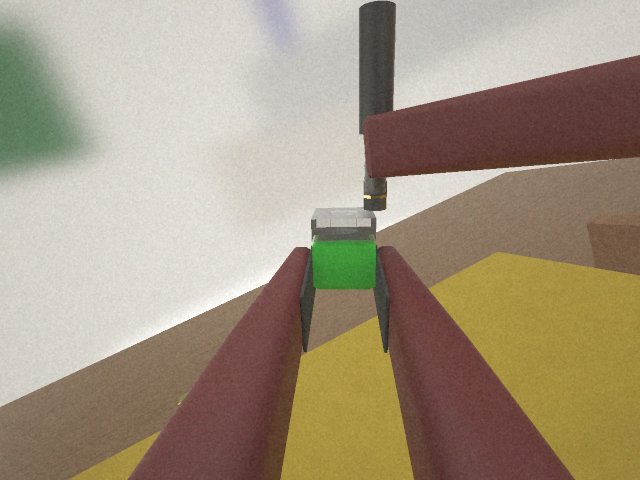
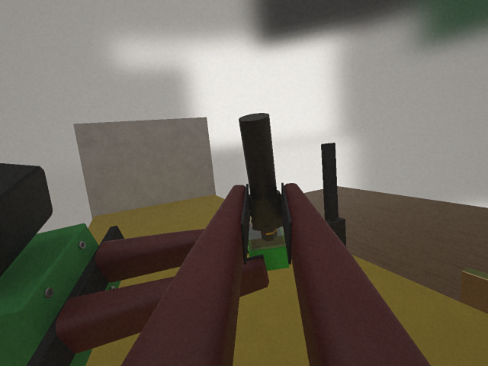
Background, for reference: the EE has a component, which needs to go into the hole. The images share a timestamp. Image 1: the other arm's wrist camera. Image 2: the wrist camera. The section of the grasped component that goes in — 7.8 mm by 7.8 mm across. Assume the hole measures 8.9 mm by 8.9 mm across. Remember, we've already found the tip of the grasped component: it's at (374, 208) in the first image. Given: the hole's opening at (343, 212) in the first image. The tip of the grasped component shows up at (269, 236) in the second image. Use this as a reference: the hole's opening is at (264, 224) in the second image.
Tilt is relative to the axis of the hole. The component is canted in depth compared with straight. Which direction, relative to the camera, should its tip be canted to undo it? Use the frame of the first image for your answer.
Toward the camera
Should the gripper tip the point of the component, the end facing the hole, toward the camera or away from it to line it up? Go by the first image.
Toward the camera
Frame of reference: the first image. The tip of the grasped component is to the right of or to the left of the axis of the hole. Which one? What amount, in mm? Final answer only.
Right, 11 mm
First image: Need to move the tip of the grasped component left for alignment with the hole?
Yes
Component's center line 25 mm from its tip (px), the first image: (375, 133)
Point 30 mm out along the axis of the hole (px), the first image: (342, 122)
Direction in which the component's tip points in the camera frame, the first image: [0.04, 0.95, 0.31]
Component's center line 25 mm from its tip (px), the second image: (263, 193)
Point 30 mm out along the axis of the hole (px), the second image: (261, 175)
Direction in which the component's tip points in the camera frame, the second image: [0.15, 0.87, 0.47]
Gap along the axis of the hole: 1 mm
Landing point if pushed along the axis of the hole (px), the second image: (269, 237)
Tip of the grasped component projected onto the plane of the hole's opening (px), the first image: (374, 211)
